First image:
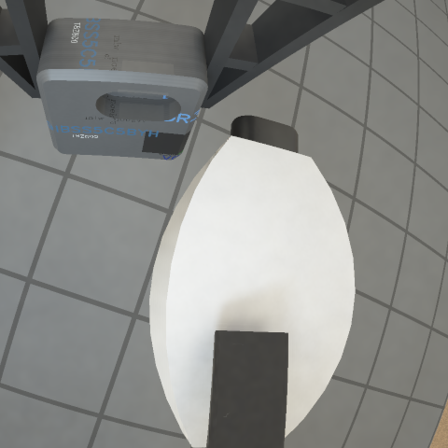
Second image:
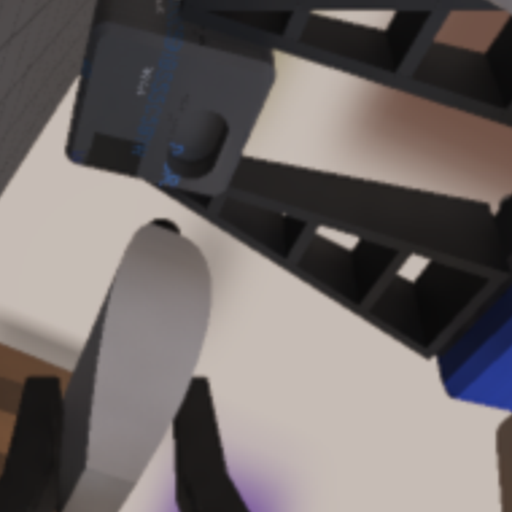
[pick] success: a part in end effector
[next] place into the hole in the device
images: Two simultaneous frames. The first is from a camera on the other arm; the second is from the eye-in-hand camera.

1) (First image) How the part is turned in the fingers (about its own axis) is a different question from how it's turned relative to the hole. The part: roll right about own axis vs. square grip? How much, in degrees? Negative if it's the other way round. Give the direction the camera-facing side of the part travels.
18
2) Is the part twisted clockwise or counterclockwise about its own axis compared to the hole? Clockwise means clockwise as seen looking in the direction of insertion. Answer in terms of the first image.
Clockwise
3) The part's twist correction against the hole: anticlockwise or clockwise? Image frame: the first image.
The twist correction is anticlockwise.
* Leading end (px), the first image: (265, 127)
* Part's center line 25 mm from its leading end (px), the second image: (138, 322)
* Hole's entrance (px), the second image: (196, 145)
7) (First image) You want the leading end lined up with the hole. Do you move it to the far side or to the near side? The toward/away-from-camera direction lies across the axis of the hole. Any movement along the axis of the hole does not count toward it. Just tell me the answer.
Near side
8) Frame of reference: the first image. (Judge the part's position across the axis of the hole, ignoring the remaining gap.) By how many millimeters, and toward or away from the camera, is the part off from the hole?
7.3 mm away from the camera.
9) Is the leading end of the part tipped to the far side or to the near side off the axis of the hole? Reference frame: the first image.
Near side
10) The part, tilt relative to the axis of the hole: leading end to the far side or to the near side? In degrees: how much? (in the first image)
6° to the near side
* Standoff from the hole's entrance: 1.0 mm
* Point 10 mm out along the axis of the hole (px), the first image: (136, 149)
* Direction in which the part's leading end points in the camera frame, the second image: [0.17, -0.68, 0.72]
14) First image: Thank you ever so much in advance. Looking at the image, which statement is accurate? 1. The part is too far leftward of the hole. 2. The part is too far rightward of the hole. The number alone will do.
2
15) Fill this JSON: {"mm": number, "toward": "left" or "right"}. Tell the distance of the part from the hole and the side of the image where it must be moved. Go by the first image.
{"mm": 26.2, "toward": "left"}
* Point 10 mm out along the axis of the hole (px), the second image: (196, 180)
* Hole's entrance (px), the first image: (138, 107)
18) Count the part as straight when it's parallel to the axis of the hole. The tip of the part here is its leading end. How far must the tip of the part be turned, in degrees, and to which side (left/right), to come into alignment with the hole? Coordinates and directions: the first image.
6 degrees, left
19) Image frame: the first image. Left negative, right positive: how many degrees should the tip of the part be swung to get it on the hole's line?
-6°
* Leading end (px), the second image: (157, 242)
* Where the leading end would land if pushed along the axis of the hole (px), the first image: (264, 123)
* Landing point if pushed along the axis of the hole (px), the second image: (158, 239)
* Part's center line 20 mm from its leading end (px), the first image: (260, 217)
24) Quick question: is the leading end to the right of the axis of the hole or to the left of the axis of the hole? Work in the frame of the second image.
Left
